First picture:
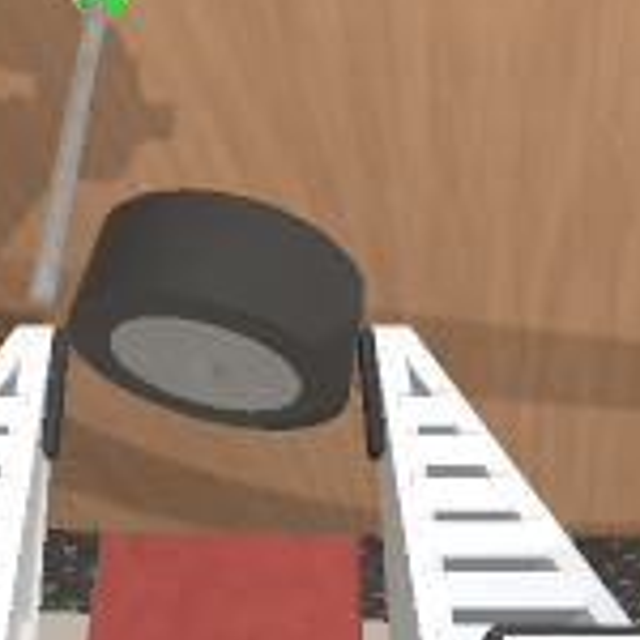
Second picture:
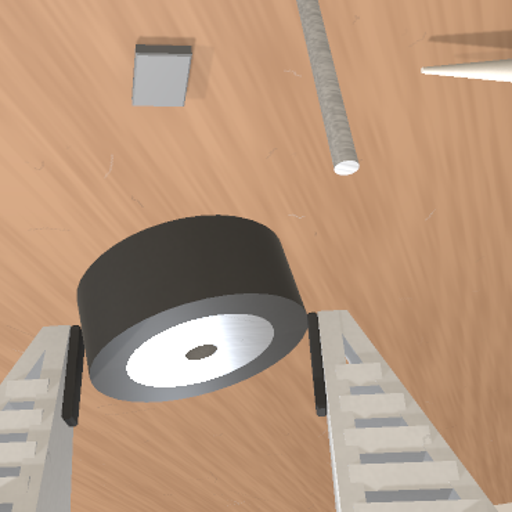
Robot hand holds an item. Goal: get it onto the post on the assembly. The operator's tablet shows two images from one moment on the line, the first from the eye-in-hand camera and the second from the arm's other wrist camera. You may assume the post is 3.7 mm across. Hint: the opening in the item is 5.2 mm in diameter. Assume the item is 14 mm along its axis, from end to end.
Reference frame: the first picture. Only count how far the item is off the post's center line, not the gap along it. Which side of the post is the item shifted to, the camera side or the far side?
The camera side, 23.6 mm.
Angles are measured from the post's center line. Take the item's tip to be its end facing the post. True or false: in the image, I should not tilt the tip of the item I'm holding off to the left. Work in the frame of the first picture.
False
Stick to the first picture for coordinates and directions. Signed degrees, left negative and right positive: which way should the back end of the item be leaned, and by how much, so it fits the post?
+10°
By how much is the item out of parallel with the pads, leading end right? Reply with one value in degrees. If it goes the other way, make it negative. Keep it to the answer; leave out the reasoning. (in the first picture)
14
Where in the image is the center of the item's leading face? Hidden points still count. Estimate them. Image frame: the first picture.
(231, 264)
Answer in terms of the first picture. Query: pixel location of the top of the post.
(40, 299)
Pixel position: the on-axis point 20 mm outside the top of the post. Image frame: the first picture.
(14, 436)
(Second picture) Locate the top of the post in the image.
(346, 167)
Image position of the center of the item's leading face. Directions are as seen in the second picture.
(180, 273)
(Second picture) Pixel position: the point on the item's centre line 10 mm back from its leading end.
(194, 327)
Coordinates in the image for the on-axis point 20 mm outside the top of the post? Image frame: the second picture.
(376, 291)
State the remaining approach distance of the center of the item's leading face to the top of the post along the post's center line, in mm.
3.1 mm
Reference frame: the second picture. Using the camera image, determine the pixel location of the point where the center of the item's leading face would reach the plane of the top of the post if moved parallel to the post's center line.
(179, 257)
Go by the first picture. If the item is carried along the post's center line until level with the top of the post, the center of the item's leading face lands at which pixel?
(232, 242)
